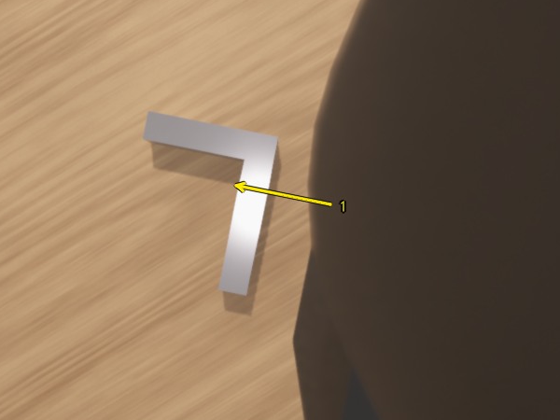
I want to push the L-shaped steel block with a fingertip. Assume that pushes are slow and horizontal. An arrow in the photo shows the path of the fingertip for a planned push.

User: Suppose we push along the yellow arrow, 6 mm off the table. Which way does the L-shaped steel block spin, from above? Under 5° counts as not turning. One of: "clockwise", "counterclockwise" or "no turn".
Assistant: no turn

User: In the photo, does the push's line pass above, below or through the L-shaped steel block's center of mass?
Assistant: Through it

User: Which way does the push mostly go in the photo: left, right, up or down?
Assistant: left

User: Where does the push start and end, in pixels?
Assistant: From [330, 204] to [236, 185]
